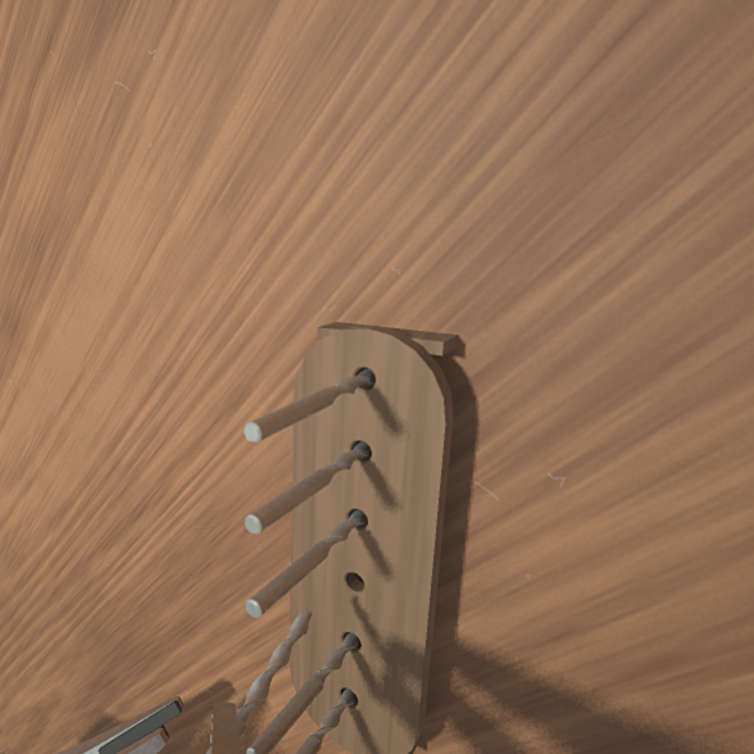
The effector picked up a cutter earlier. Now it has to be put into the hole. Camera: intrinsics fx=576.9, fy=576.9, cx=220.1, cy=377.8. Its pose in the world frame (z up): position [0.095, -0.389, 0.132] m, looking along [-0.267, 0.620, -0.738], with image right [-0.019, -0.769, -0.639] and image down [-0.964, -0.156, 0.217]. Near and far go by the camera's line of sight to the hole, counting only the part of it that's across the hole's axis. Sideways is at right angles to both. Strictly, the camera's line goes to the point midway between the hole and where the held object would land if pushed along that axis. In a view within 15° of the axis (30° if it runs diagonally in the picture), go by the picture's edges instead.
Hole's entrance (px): (354, 582)
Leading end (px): (308, 614)
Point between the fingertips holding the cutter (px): (221, 734)
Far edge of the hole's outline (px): (348, 588)
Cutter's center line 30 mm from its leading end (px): (242, 716)
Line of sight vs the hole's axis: 42°
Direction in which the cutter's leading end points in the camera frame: [0.54, -0.35, 0.77]
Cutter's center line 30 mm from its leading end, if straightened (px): (227, 694)
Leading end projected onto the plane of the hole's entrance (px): (343, 579)

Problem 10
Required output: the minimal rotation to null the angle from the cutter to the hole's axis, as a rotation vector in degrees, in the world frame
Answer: [-6, 7, 0]

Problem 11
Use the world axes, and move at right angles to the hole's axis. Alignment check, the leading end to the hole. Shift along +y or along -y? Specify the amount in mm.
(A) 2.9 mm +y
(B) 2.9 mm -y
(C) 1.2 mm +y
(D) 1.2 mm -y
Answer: B

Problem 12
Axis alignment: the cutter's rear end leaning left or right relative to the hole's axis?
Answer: Right

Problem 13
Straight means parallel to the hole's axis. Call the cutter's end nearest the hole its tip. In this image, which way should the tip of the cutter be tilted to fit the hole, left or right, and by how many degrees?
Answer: Right, 9 degrees

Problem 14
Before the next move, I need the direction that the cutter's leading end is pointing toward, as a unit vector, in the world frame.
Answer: [0.12, 0.11, -0.99]

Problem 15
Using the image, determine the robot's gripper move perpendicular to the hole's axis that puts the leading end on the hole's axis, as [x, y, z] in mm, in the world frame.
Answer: [0.2, -2.9, 0.0]

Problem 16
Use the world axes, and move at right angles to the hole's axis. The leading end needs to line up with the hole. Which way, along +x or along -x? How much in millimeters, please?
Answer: +x, 0.2 mm

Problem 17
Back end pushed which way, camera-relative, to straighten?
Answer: Toward the camera.

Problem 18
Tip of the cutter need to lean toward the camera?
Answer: No

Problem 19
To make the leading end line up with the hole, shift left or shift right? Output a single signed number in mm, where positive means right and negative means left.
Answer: 2.3

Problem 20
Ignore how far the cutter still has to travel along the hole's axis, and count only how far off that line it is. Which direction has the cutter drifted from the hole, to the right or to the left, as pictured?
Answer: It has drifted to the left.

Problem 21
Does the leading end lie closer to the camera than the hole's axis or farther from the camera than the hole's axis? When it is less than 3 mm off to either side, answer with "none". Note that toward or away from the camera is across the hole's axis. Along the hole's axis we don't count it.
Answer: none
